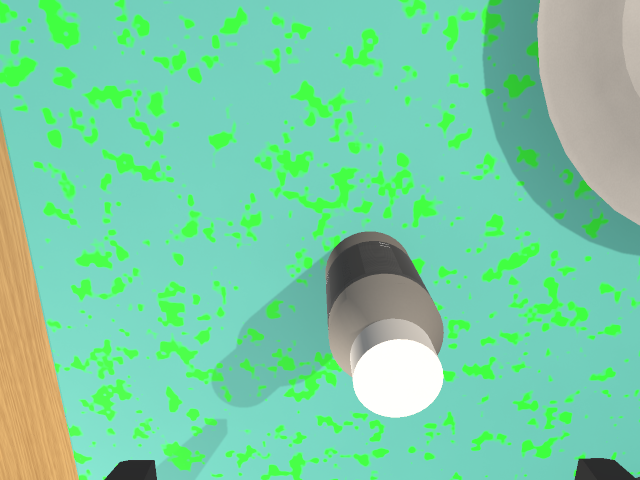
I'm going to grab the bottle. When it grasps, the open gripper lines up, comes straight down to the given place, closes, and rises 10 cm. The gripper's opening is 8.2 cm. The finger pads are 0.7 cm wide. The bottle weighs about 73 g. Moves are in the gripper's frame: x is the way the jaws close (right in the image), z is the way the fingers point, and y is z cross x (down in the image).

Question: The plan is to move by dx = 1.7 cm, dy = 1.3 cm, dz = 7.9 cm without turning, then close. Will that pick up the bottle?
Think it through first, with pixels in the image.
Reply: Open fingertips: [276, 334] and [506, 333]
Their height above the table: 6.4 cm
Way in: clear.
The fingers overlap it by 2.5 cm from their tips.
Width at the pads: 3.8 cm
Once gripped, the pads press on it about 30° from head-on.
Weight: about 73 g
Center of mass: [378, 308], 0.2 cm horizontally from the middle of where it's gripped
The pads can hold that.
Answer: Yes
